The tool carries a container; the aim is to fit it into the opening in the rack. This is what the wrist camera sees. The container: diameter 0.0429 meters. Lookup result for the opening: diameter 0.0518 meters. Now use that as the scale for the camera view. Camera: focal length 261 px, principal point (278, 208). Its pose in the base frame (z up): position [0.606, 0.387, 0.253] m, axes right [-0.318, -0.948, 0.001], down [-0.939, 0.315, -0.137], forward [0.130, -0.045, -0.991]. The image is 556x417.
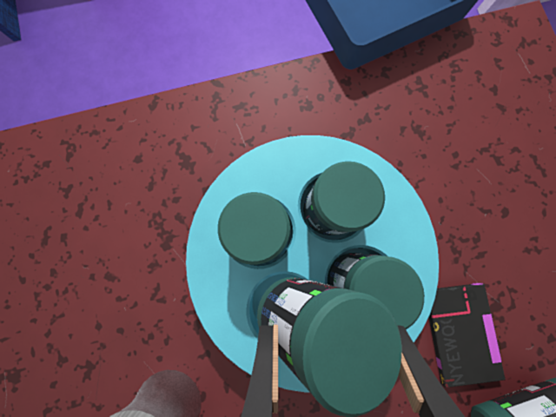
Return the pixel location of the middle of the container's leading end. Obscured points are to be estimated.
(290, 312)
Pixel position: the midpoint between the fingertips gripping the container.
(330, 329)
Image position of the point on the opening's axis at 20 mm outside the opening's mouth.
(285, 318)
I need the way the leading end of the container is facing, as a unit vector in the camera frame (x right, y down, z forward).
[-0.32, 0.16, 0.94]
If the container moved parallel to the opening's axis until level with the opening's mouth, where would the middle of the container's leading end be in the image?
(288, 302)
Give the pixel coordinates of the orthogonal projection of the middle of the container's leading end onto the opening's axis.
(286, 322)
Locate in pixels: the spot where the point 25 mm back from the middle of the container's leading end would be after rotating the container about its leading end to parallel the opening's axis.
(292, 325)
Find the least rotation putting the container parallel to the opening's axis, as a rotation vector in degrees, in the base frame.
[-18, 4, 0]
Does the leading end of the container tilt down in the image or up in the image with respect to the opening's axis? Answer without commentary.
Down
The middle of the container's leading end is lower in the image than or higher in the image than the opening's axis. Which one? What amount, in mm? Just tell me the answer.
5.6 mm higher
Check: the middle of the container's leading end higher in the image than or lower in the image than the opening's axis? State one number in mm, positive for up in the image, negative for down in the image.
+5.6
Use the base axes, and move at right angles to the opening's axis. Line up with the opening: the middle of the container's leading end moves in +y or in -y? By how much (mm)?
4.3 mm +y
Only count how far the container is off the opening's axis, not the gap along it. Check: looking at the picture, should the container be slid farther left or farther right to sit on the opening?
Farther left
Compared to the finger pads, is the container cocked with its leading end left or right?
Left
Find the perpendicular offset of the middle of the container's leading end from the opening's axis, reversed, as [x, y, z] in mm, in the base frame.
[-4.5, 4.3, 0.0]
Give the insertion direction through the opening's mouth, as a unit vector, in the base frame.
[0.00, 0.00, -1.00]
